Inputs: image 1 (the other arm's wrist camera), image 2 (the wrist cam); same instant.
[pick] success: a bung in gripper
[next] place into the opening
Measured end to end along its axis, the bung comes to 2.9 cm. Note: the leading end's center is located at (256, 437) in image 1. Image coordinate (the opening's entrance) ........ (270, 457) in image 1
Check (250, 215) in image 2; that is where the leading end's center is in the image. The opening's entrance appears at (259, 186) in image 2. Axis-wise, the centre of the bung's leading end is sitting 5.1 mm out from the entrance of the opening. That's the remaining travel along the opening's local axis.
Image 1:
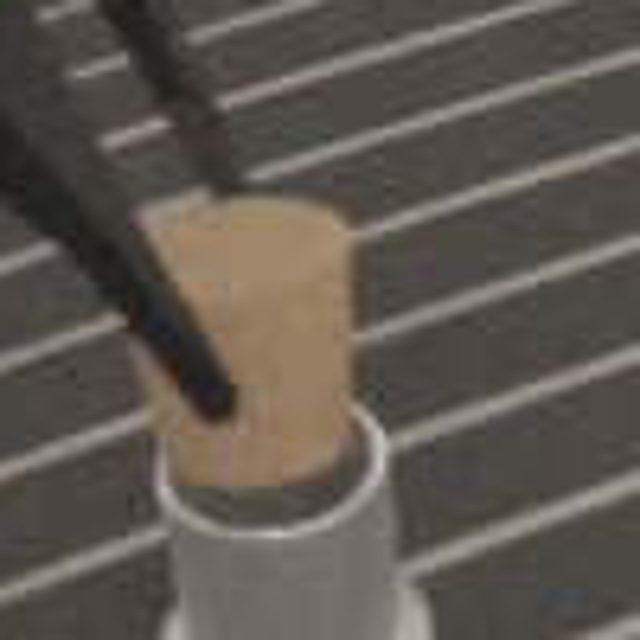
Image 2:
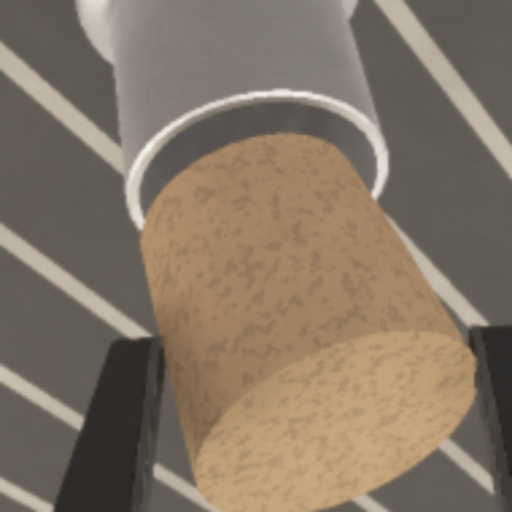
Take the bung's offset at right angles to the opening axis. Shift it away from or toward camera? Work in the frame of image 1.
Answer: Away
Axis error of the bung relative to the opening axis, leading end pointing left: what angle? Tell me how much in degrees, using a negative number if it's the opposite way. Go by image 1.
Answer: +1
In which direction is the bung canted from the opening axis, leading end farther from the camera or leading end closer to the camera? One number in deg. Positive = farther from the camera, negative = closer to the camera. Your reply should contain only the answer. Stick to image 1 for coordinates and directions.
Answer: -10
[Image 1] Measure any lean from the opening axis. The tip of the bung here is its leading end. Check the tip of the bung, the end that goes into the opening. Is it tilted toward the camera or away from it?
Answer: Toward the camera
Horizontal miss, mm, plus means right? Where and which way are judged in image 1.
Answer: -1.6 mm
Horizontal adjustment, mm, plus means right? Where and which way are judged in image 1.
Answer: 1.6 mm
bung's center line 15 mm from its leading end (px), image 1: (244, 339)
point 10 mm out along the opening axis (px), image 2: (272, 253)
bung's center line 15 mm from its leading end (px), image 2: (294, 318)
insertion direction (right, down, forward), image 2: [-0.17, -0.66, 0.73]
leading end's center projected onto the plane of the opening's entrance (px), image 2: (244, 181)
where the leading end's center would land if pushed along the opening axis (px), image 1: (260, 466)
